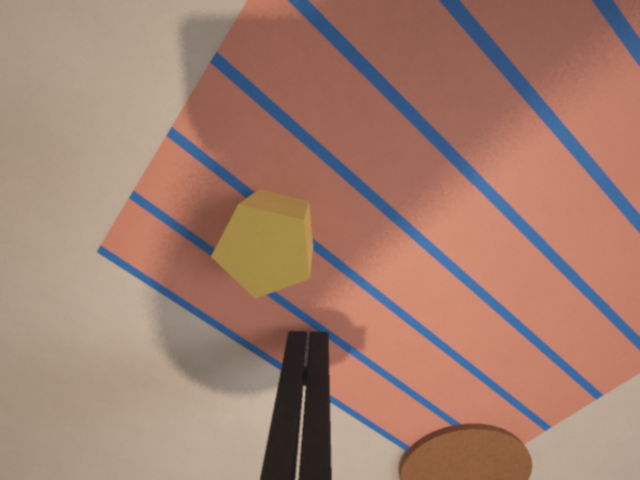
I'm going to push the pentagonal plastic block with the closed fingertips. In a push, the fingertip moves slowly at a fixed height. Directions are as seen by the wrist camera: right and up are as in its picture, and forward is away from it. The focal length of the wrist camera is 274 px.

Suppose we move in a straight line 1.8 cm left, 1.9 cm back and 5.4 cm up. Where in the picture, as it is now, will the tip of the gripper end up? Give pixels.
(271, 245)

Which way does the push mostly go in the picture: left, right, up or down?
up

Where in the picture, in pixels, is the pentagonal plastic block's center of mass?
(271, 238)

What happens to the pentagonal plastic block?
It slides, and turns clockwise by about 25° (seen from above).
